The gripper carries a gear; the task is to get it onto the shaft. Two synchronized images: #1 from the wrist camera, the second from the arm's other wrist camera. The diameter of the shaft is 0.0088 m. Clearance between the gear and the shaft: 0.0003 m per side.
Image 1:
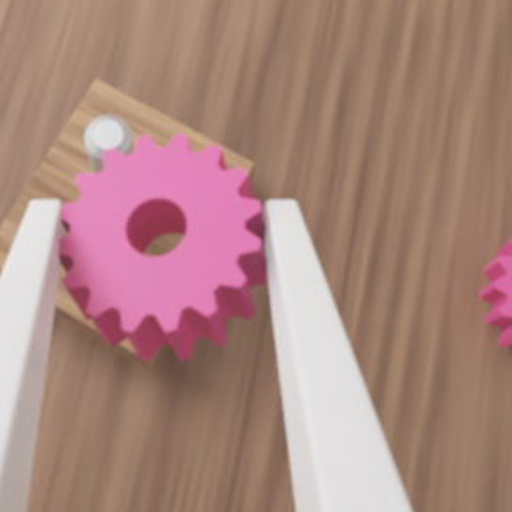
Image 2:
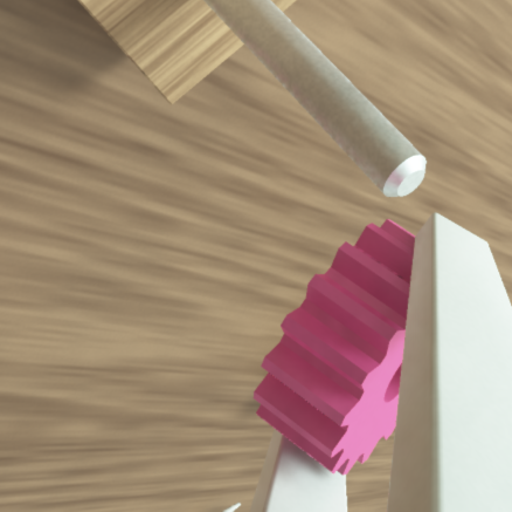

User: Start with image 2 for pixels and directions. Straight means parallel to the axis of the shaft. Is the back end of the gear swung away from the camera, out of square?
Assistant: Yes

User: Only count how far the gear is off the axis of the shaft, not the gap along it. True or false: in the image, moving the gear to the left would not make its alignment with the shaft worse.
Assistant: False

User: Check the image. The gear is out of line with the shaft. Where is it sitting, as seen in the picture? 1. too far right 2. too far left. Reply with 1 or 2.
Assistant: 2

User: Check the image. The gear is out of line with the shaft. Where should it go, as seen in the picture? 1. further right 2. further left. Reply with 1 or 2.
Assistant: 1

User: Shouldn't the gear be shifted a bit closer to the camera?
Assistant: No

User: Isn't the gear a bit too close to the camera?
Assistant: Yes

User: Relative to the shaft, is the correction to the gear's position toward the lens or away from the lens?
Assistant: Away from the lens

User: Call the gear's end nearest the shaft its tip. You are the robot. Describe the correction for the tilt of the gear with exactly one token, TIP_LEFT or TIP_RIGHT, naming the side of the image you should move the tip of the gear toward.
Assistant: TIP_RIGHT

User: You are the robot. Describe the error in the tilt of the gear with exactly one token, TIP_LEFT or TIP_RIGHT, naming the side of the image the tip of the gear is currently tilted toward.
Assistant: TIP_LEFT

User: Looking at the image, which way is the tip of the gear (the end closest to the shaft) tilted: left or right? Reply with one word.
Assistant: left
